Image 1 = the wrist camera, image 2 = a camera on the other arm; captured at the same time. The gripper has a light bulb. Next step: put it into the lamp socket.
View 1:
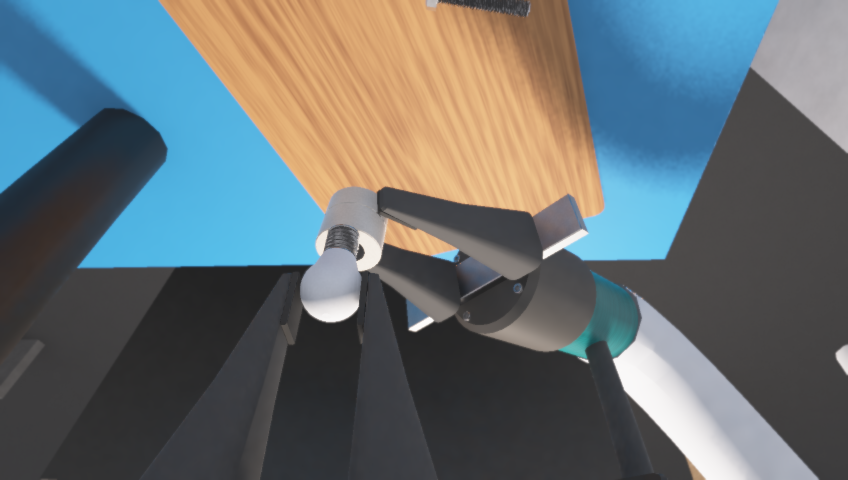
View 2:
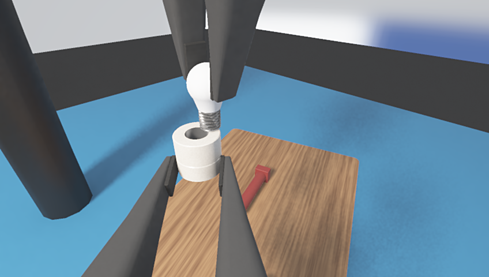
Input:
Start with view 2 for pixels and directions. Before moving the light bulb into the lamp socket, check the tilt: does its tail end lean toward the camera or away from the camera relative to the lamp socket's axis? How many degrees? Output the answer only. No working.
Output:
3° toward

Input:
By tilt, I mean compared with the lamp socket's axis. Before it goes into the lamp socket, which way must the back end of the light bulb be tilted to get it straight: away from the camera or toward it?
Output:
The back end must be tilted 3° away from the camera.

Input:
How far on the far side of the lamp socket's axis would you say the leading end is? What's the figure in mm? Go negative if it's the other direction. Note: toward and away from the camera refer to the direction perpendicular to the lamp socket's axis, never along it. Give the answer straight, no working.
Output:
4.8

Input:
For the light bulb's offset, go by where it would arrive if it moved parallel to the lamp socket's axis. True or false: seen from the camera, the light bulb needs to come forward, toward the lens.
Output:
True
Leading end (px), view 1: (344, 234)
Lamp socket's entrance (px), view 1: (348, 250)
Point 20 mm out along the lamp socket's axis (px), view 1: (336, 292)
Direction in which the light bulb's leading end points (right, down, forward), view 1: [0.02, -0.73, 0.69]
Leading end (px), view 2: (210, 126)
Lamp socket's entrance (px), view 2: (196, 133)
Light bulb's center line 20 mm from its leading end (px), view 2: (208, 93)
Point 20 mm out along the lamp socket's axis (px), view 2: (192, 98)
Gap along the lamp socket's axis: 0.6 mm
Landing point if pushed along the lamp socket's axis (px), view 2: (210, 127)
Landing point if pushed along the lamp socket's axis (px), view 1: (344, 233)
